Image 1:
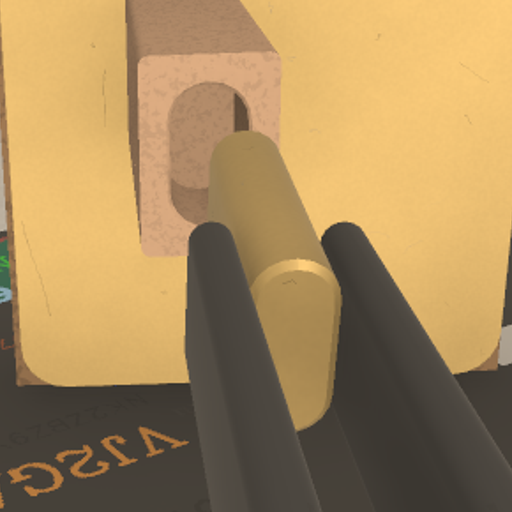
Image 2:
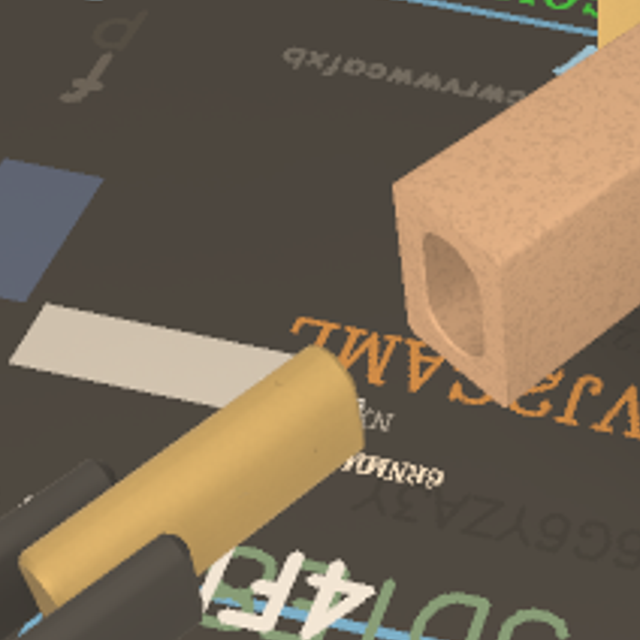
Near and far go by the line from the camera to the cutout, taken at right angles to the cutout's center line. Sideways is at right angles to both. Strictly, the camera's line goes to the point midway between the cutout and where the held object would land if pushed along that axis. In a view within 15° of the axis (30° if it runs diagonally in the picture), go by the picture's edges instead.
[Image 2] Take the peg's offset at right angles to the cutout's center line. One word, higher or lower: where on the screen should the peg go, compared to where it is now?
higher
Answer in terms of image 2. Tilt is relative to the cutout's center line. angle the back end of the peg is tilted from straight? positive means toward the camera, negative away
-2.1°
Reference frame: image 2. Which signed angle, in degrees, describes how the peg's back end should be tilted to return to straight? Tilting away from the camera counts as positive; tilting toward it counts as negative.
-2.1°
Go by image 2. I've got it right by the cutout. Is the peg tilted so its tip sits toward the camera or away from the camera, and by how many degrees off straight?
Tip toward the camera, 2.1°
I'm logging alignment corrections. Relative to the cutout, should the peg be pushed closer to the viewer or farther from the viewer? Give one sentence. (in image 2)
It should be pushed farther from the viewer.
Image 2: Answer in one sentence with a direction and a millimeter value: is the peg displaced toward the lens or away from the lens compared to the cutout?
It is displaced 1.5 mm toward the lens.
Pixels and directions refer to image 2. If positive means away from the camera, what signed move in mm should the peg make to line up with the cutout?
+1.5 mm
